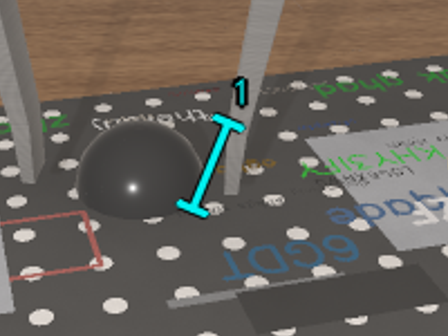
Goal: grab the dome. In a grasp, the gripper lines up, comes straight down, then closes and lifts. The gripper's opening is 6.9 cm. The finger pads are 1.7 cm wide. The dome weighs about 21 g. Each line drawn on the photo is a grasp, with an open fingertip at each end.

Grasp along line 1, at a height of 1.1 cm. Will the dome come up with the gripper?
No.
